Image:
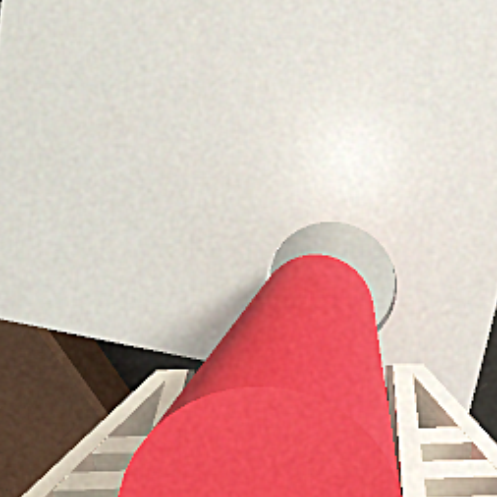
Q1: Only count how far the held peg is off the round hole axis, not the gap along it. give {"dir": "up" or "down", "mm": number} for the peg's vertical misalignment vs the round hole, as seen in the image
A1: {"dir": "down", "mm": 5.1}

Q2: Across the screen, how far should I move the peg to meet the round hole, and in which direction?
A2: 3.4 mm to the right
